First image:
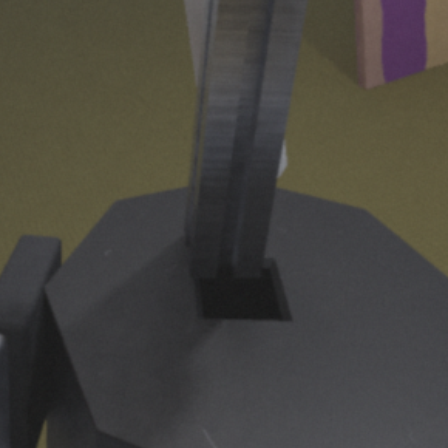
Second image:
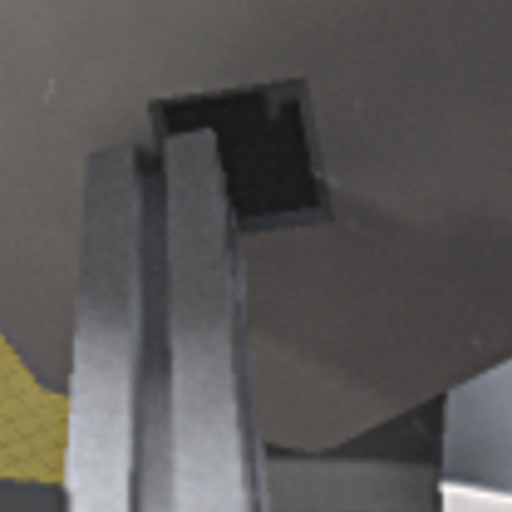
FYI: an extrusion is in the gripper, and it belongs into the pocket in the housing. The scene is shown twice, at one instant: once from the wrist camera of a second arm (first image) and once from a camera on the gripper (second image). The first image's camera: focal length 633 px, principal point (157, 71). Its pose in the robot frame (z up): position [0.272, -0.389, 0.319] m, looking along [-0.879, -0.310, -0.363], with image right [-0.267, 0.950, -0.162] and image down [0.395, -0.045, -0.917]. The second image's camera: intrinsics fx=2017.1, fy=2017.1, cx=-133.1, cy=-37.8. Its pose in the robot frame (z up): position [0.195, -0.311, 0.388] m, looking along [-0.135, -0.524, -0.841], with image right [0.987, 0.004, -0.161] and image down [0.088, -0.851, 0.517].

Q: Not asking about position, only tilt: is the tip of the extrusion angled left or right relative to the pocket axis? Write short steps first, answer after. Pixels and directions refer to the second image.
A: Tip at (163, 197)
30 mm back along its center line: (168, 390)
If it were straight, that would be at (135, 395)
The difference has a component of 32.4 px right
At about 15.52 px/mm, that's 32.4 / 15.52 = 2.1 mm
Its tail end leans asin(2.1 / 30) = 4° that way, so its tip points left
Answer: Left

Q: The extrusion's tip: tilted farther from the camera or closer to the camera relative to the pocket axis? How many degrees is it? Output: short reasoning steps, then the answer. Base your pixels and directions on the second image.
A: If it were straight, the extrusion would be seen about 26° from end-on
It's seen about 25° from end-on
Its tail end leans 26 - 25 = 1° closer to the camera, so its tip points farther from the camera
Answer: 1° farther

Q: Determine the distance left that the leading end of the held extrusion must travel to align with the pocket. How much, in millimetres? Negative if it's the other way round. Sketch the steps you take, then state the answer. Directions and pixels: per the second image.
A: Tip at (163, 197), pocket at (240, 161)
Gap along the axis ≈ 0.5 mm
Pushed straight in, it lands at (164, 195)
Its miss has a component of 72.5 px left
Scale that way ≈ 12.88 px/mm
Offset = 72.5 / 12.88 = 5.6 mm
Answer: -5.6

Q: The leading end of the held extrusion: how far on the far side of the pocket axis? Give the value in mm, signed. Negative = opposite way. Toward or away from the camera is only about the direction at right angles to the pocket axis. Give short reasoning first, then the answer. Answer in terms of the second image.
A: The second image: tip at (163, 197), pocket at (240, 161)
The first image: tip at (220, 252), pocket at (239, 286)
Let g be the gap along the axis, d the offset away from the second image's camera, and s the offset to the right in the second image
s ≈ -5.6 mm
In the second image it looks 3.3 mm out along the axis: 0.41 g + 0.91 d + 0.04 s = 3.3
In the first image it looks 4.2 mm out along the axis: 0.76 g + 0.04 d - 0.65 s = 4.2
Solving: g = 0.5 mm, d = 3.6 mm
Answer: 3.6
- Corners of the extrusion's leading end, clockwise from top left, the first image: (183, 229), (248, 230), (260, 278), (190, 277)
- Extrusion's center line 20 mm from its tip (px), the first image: (235, 138)
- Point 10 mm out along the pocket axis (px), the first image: (246, 226)
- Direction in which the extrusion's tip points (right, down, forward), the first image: [-0.05, 0.89, 0.45]
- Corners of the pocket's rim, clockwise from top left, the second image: (160, 110), (296, 90), (320, 213), (187, 230)
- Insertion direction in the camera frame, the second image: [0.20, -0.32, 0.93]
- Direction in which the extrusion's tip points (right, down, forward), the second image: [0.13, -0.31, 0.94]
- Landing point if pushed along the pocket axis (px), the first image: (220, 255)

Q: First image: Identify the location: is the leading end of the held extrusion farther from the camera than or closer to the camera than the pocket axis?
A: Farther

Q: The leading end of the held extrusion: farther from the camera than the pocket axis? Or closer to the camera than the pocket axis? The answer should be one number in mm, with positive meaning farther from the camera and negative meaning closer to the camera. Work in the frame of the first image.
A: 5.9
